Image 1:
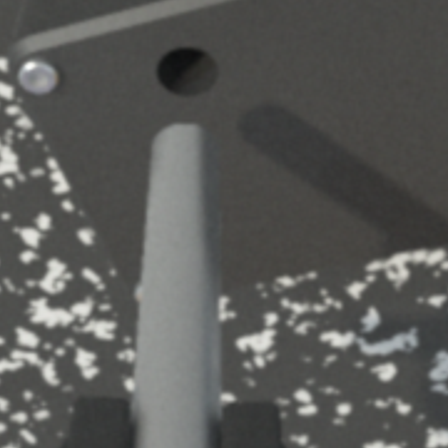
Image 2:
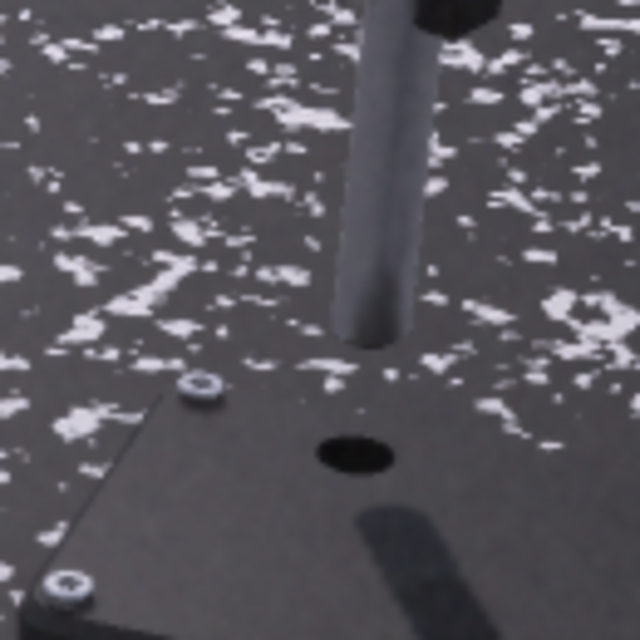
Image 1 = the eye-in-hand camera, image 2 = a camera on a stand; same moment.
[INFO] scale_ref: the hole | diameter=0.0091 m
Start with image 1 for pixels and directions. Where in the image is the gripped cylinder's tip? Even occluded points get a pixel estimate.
[185, 144]
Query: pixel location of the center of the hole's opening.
[187, 72]
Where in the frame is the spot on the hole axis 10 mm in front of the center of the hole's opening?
[186, 117]
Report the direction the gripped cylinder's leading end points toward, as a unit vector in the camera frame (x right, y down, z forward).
[0.03, -0.54, 0.84]
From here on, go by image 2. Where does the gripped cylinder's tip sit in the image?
[369, 334]
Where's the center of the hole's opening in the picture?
[355, 455]
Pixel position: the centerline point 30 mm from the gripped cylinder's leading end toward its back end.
[397, 82]
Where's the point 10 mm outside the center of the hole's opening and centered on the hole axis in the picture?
[364, 376]
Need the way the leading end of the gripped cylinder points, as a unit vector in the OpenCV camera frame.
[-0.02, 0.77, 0.64]
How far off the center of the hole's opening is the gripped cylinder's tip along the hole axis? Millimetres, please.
15.3 mm
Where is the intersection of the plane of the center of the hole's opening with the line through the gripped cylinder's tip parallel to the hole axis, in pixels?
[355, 455]
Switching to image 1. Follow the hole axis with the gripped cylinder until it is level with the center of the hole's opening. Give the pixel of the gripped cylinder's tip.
[187, 72]
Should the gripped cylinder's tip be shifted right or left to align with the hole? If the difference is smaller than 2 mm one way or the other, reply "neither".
neither
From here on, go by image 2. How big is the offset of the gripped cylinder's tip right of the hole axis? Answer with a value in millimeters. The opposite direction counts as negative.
0.0
